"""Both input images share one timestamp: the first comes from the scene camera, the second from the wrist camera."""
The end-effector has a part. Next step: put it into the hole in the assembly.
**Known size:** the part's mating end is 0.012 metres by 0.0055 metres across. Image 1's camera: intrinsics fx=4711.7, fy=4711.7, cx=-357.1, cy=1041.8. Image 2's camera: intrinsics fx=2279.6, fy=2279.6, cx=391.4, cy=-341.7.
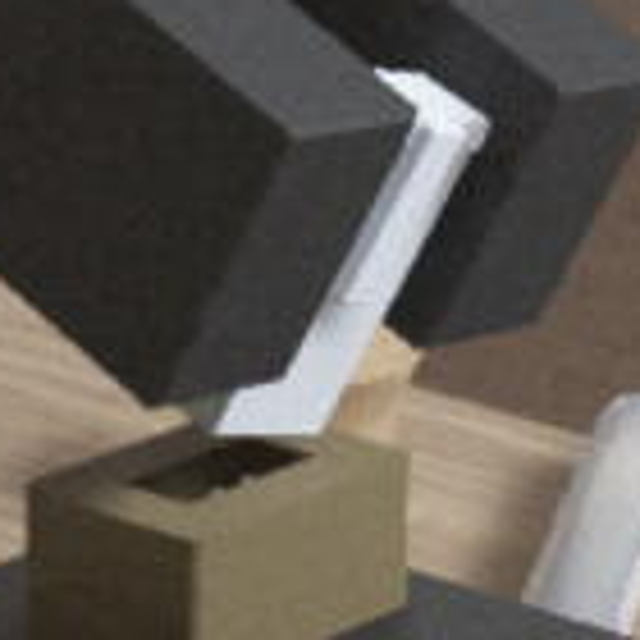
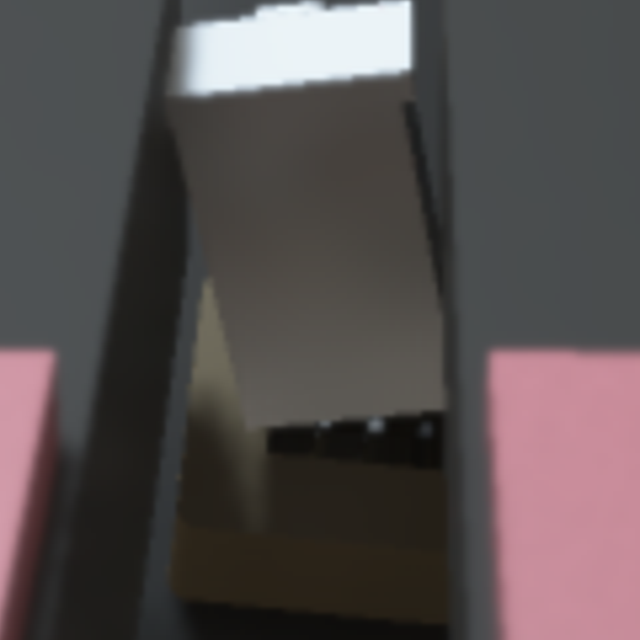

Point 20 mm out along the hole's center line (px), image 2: [424, 243]
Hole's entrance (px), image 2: [379, 413]
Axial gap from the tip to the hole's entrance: 3.3 mm
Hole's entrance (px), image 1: [218, 469]
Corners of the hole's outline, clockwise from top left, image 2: [275, 352], [487, 374], [485, 475], [266, 452]
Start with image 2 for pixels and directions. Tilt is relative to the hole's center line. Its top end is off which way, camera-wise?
Away from the camera.
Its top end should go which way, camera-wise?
Toward the camera.
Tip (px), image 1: [236, 415]
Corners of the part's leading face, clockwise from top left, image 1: [153, 392], [259, 393], [317, 437], [212, 438]
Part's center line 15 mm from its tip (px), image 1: [341, 215]
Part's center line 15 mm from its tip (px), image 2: [311, 179]
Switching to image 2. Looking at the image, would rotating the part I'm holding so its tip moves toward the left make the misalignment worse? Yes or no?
No
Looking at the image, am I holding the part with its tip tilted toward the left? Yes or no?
No
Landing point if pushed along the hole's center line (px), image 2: [349, 411]
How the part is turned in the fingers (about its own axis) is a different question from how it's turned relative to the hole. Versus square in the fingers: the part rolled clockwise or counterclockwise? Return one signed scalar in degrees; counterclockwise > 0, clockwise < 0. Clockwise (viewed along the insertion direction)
-1
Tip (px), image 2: [355, 386]
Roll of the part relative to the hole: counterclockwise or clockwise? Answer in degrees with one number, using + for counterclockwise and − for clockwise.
2
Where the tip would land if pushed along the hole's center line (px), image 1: [235, 462]
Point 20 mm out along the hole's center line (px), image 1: [223, 172]
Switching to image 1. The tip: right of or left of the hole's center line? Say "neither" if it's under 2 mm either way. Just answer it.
neither
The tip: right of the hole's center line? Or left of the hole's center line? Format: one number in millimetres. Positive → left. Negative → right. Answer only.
-1.1
